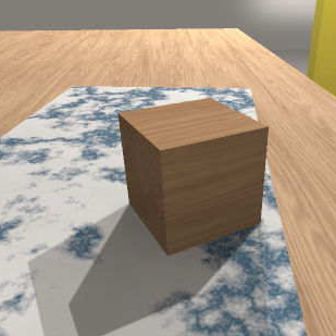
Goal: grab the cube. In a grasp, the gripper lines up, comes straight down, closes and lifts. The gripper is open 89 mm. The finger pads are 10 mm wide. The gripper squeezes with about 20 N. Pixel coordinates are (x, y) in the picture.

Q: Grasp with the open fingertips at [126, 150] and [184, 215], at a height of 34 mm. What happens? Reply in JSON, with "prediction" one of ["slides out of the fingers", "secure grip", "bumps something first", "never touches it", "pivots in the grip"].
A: {"prediction": "secure grip"}
